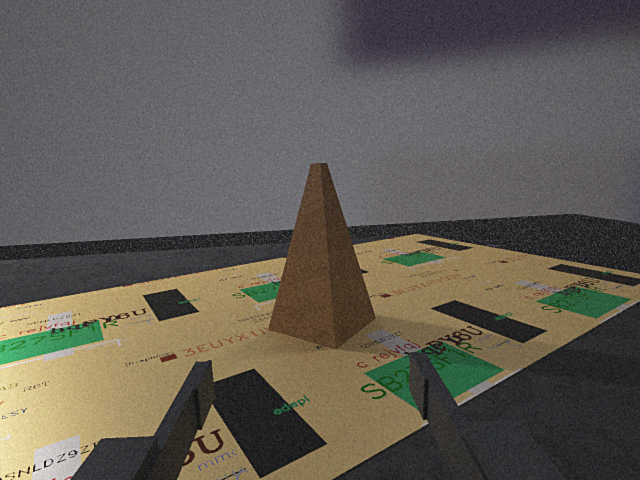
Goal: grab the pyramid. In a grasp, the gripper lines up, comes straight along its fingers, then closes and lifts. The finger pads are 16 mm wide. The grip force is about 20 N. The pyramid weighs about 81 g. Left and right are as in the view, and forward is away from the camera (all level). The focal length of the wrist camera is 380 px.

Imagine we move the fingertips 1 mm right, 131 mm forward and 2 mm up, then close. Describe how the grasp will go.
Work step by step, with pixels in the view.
Open fingertips: [264, 275] and [369, 271]
Their height above the table: 34 mm
Way in: clear.
The fingers overlap it by 41 mm from their tips.
Width at the pads: 61 mm
Once gripped, the pads press on it about 15° from head-on.
Weight: about 81 g
Center of mass: [322, 280]
The pads can hold that.
Answer: It's held firmly, and lifts cleanly.
